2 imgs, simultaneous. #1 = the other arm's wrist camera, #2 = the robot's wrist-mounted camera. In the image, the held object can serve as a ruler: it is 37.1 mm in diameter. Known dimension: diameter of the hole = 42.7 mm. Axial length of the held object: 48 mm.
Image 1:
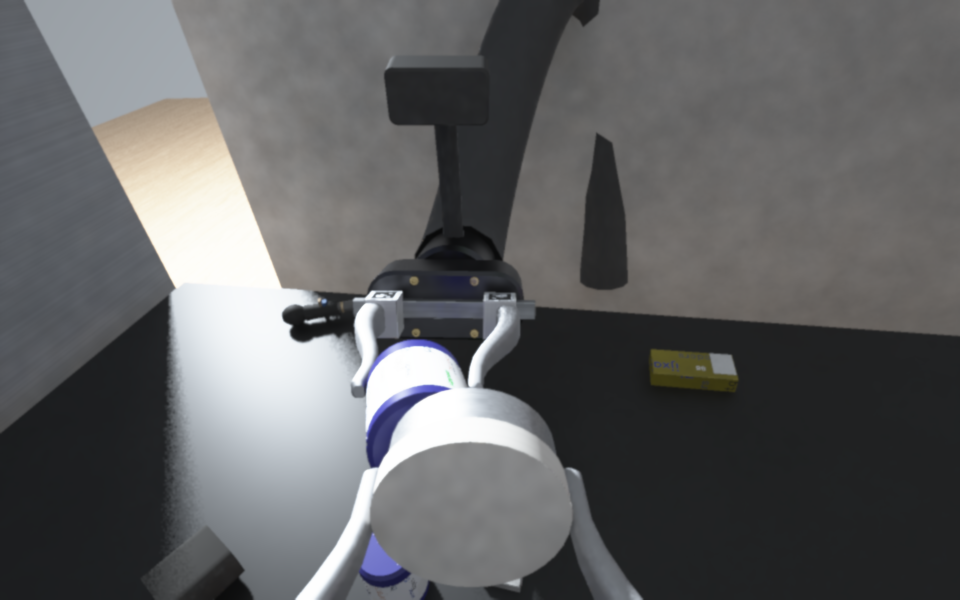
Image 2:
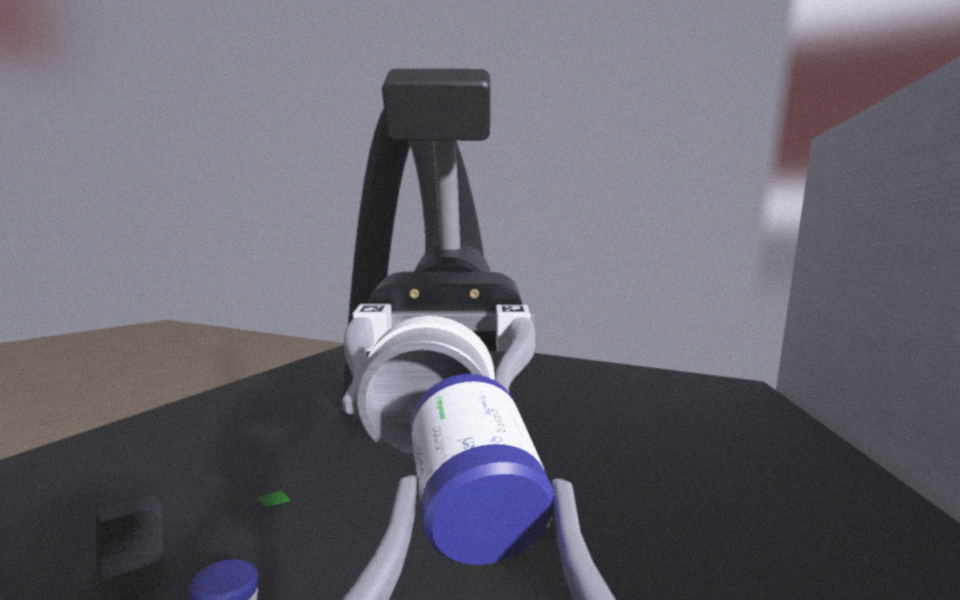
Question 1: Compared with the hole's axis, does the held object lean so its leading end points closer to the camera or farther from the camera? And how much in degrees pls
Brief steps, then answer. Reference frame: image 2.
Leading end at (462, 415)
30 mm back along its center line: (479, 475)
If it were straight, that would be at (459, 465)
The difference has a component of 9.5 px farther from the camera
At about 2.88 px/mm, that's 9.5 / 2.88 = 3.3 mm
Its tail end leans asin(3.3 / 30) = 6° that way, so its leading end points closer to the camera
So: 6° closer
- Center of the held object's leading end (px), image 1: (427, 448)
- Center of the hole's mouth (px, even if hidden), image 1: (472, 454)
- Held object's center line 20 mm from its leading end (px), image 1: (421, 416)
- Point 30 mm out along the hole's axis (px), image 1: (473, 395)
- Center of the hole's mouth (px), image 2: (424, 404)
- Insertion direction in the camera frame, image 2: [0.00, -0.28, 0.96]
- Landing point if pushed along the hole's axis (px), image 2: (463, 408)
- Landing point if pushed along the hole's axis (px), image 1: (425, 459)
